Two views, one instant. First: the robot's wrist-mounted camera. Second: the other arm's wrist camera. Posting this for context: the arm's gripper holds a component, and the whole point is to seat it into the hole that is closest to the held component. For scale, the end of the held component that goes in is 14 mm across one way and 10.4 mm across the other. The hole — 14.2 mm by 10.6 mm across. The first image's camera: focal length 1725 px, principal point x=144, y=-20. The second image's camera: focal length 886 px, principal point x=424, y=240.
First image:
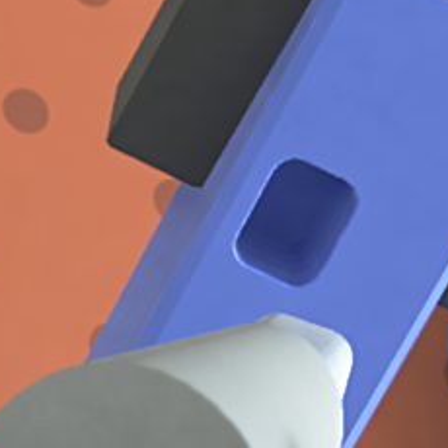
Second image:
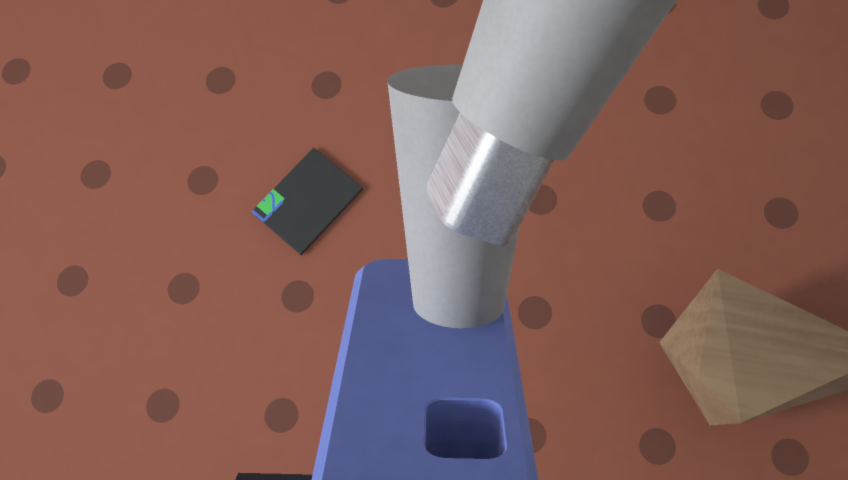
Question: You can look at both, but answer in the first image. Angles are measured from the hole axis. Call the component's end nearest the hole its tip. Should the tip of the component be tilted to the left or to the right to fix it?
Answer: The tip should be tilted to the left.

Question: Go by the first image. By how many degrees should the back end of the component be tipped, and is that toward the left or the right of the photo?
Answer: 16°, toward the right.

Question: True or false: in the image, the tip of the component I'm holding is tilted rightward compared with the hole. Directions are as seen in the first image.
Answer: True

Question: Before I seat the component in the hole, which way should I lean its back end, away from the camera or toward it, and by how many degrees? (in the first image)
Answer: Away from the camera, by 16 degrees.

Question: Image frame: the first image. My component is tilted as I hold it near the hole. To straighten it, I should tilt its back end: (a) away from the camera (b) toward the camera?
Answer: a

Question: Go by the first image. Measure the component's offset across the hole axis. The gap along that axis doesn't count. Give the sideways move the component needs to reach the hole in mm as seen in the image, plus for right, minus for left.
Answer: +4.2 mm

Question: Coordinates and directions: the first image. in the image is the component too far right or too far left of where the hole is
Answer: too far left

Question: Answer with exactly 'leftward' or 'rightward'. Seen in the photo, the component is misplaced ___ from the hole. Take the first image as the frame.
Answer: leftward

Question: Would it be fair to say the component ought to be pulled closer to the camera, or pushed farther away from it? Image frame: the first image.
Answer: pulled

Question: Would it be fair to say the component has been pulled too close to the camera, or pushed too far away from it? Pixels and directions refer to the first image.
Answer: pushed

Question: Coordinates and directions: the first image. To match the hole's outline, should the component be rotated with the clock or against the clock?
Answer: with
